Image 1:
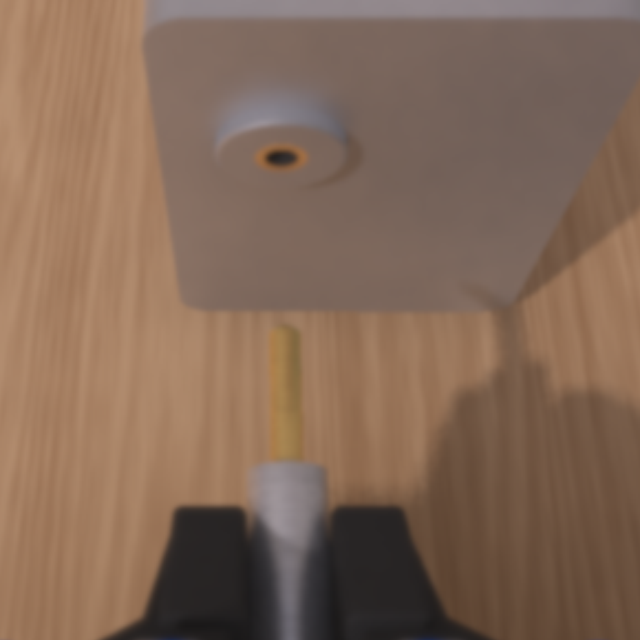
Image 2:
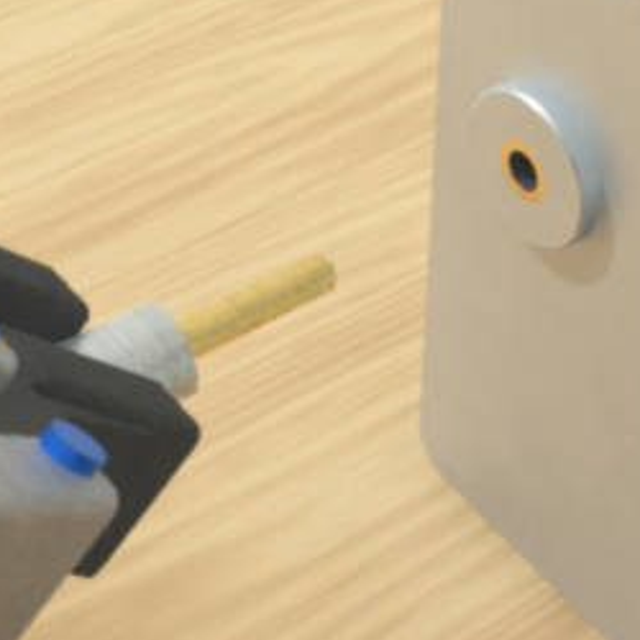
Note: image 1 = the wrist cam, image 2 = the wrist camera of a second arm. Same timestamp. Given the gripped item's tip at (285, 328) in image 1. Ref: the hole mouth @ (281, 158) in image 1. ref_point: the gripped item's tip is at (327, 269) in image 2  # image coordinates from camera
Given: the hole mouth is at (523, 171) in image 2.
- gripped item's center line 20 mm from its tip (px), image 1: (287, 489)
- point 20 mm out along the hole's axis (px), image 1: (283, 291)
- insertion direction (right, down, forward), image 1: [0.00, -0.87, 0.49]
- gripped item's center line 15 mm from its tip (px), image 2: (197, 335)
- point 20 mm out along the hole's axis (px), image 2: (369, 247)
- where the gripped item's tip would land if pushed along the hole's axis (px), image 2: (524, 172)
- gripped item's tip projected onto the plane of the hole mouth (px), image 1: (282, 158)

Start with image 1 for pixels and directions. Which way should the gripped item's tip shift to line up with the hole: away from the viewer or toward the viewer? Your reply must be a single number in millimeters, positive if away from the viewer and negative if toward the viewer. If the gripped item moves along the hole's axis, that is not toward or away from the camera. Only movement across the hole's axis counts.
-0.1
